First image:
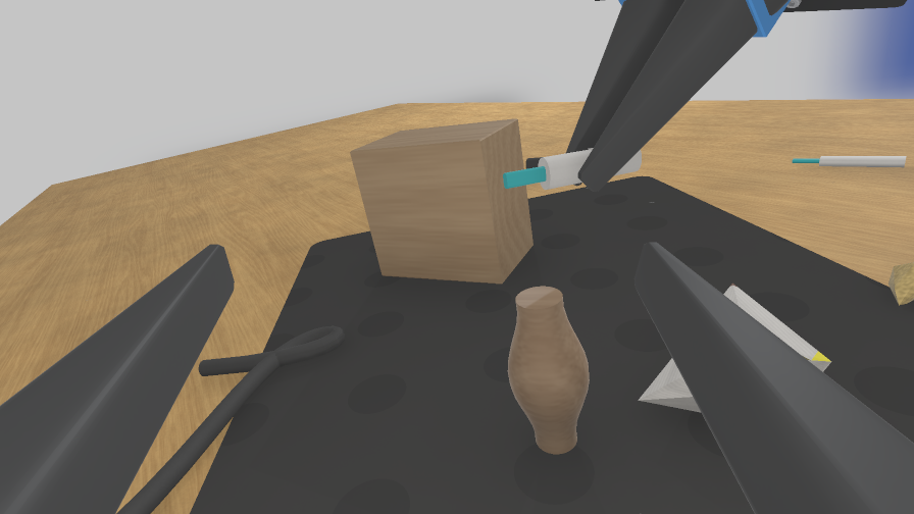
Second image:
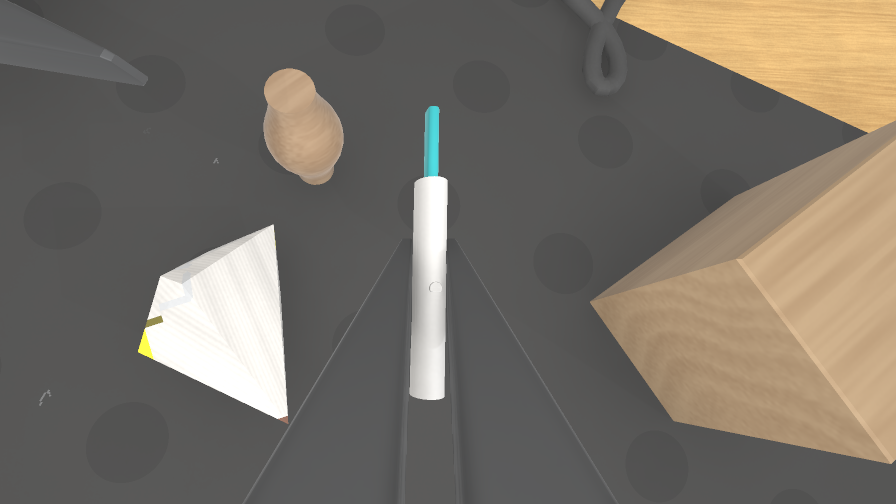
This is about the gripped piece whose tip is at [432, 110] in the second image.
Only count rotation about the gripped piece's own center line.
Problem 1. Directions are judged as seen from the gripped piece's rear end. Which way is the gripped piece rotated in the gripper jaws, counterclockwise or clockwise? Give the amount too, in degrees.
14° clockwise
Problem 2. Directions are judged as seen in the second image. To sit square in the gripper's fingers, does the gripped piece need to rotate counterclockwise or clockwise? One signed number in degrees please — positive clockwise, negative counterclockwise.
-14
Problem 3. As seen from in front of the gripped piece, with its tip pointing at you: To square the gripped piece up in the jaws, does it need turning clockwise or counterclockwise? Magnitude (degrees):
14° clockwise
